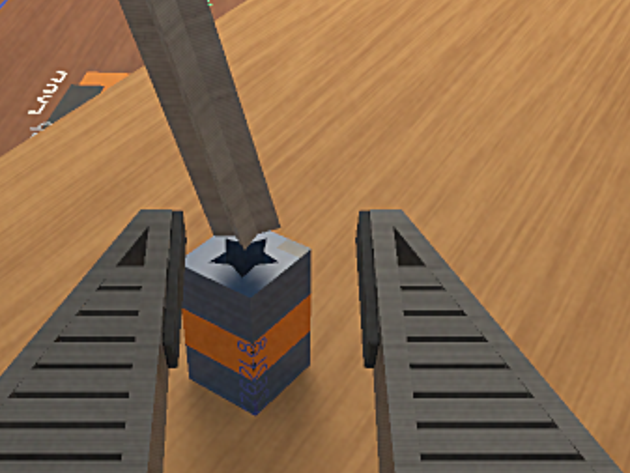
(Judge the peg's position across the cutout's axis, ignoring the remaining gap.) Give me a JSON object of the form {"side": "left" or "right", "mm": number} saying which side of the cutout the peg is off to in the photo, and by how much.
{"side": "right", "mm": 1.3}
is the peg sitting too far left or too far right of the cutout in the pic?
too far right
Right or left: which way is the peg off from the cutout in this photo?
It's off to the right.
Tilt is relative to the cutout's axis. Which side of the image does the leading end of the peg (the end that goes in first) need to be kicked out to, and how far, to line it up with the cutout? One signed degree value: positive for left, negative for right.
13°
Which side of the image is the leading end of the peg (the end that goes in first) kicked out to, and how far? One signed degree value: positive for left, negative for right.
-13°
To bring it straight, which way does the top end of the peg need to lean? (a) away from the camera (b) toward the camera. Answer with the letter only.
a
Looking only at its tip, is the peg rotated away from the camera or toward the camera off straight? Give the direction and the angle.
Away from the camera, 8°
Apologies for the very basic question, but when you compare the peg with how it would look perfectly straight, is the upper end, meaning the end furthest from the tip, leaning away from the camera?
No
